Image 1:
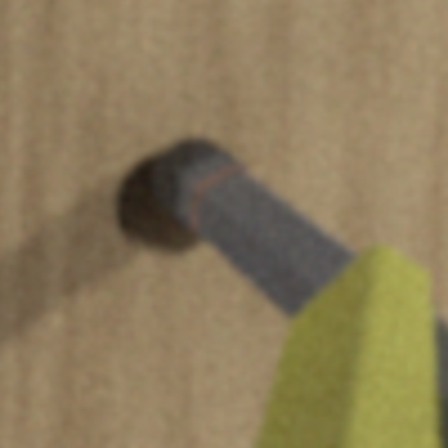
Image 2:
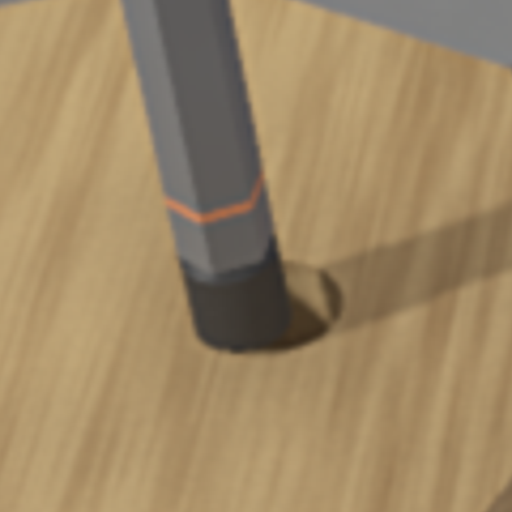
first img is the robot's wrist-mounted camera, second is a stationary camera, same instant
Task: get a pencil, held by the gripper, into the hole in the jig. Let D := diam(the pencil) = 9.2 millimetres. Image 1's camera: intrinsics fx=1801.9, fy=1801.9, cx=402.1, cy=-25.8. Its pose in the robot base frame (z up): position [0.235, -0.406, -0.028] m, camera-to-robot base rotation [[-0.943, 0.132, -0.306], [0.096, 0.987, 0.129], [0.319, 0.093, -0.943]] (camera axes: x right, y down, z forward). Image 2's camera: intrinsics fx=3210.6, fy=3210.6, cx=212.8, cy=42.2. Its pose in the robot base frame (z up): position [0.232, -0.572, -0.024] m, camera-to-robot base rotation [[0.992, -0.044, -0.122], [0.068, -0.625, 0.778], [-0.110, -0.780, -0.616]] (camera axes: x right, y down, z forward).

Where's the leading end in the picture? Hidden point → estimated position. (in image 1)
(190, 174)
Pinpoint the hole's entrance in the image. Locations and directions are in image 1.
(167, 204)
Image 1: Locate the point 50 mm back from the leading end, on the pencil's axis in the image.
(342, 301)
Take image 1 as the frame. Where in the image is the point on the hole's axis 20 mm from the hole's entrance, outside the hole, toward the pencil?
(206, 246)
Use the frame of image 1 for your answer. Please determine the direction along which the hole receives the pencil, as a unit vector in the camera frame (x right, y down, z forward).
[-0.32, -0.09, 0.94]
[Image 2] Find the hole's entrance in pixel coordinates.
(277, 305)
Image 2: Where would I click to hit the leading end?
(244, 327)
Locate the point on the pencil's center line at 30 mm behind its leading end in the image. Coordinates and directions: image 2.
(189, 66)
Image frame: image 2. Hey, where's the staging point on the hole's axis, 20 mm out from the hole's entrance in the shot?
(255, 140)
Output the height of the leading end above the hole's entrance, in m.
0.0004 m
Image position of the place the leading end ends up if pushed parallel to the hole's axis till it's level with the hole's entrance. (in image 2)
(245, 330)
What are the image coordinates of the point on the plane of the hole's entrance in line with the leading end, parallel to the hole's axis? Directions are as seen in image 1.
(189, 173)
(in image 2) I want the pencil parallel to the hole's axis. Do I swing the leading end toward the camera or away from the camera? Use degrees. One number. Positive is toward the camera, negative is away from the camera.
-2
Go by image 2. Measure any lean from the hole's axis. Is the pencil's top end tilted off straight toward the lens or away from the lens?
Away from the lens, 2 degrees.
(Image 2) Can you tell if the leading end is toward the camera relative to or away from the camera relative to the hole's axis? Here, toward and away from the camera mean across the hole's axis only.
Toward
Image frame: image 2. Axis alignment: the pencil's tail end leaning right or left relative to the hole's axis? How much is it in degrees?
Left, 3°
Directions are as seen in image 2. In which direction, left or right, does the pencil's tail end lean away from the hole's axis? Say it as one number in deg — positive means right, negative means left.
-3
